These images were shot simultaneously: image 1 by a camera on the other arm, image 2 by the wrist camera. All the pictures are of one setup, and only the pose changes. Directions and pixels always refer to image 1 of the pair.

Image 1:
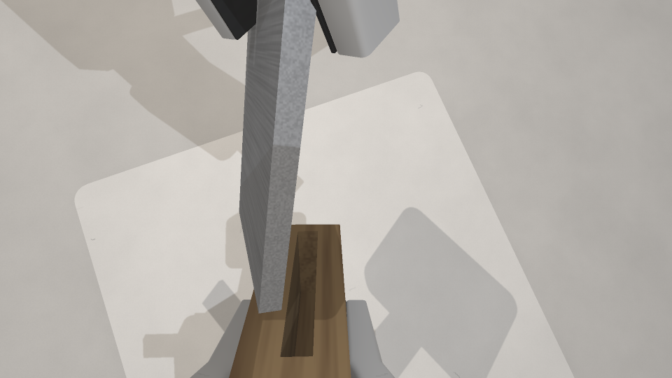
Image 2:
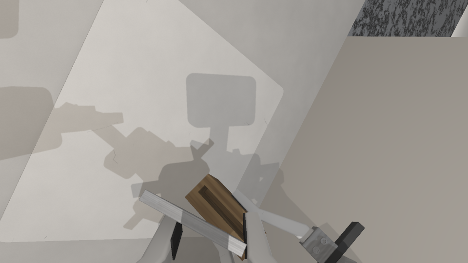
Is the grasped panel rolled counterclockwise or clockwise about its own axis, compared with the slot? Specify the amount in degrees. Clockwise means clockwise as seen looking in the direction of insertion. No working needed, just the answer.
counterclockwise, 19 deg

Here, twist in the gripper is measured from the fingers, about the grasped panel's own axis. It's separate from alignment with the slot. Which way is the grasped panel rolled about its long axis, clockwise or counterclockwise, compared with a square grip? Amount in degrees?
clockwise, 27 deg

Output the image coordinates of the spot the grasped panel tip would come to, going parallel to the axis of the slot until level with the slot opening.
(259, 280)

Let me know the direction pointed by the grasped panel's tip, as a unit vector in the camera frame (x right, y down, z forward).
[-0.15, 0.92, 0.35]

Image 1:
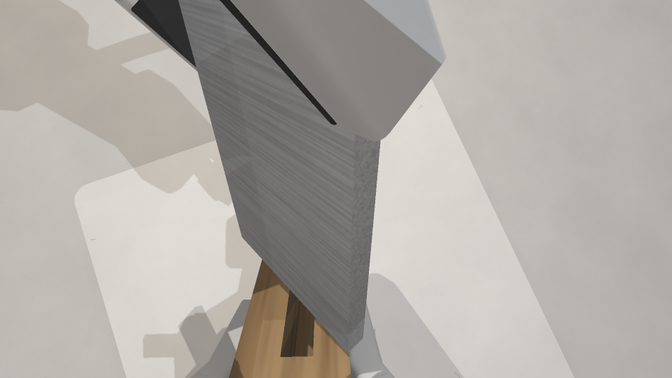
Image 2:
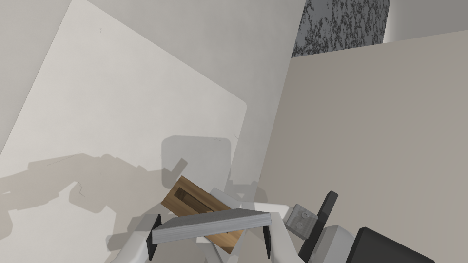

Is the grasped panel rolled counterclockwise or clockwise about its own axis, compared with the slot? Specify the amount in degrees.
counterclockwise, 40 deg

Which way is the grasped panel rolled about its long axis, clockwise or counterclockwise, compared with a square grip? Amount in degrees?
counterclockwise, 7 deg

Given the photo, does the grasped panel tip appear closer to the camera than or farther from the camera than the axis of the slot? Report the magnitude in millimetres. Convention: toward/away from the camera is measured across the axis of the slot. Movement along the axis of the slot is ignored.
closer, 6 mm

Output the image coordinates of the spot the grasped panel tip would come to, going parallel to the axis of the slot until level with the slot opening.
(294, 295)

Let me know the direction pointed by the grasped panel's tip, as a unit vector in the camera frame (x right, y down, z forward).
[0.00, 0.80, 0.61]
